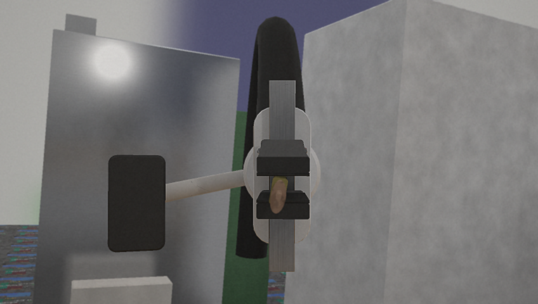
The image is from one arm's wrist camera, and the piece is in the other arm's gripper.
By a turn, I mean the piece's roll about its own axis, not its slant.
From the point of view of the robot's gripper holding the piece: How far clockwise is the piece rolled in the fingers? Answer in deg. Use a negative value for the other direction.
-10
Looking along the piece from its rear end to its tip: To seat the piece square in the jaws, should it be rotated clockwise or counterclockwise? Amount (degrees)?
10° clockwise
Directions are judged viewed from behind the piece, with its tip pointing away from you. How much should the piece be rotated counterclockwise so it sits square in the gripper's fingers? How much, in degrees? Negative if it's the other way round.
-10
